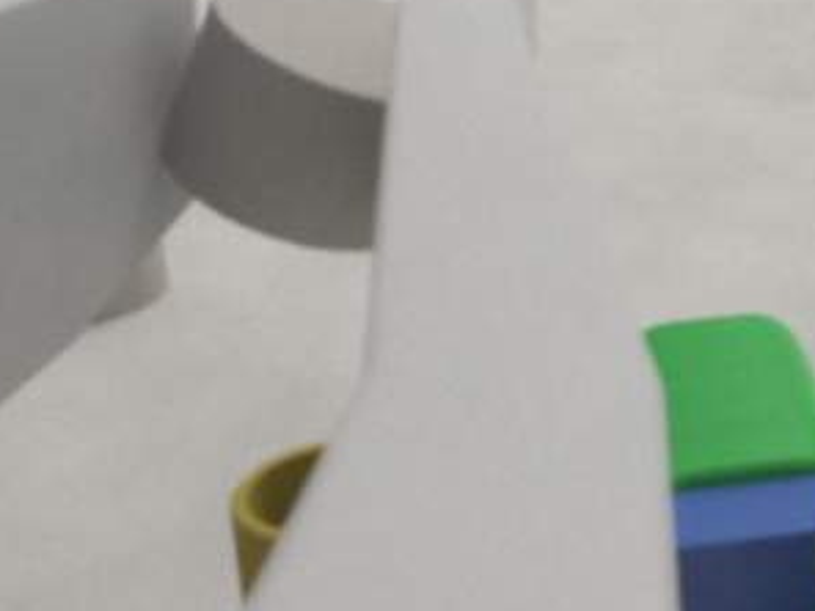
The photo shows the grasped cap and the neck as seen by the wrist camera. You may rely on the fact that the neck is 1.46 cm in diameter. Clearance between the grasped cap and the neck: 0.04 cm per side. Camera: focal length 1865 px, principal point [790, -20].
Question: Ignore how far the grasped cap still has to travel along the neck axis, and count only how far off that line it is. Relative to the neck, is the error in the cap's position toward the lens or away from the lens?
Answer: Toward the lens

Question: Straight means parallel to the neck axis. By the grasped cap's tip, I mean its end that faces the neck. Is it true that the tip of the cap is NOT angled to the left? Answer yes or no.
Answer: no

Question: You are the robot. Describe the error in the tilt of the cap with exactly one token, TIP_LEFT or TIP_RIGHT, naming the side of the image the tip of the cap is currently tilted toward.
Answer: TIP_LEFT
